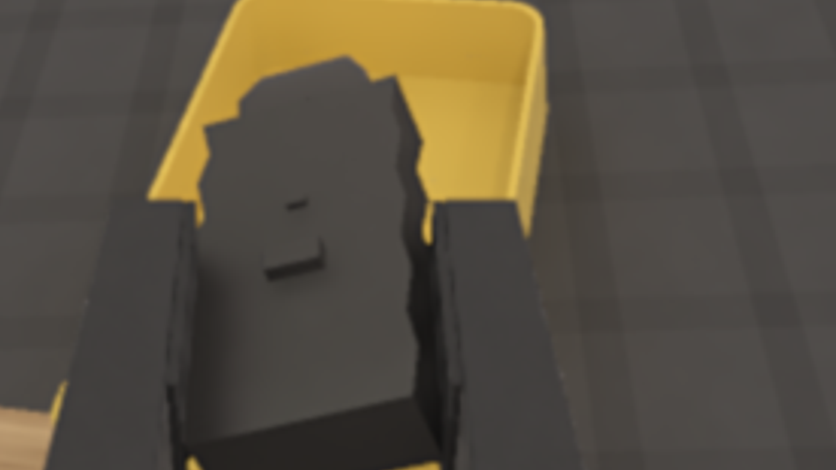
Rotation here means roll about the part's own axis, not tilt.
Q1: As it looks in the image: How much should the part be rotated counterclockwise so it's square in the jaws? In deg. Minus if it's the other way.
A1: -19.2
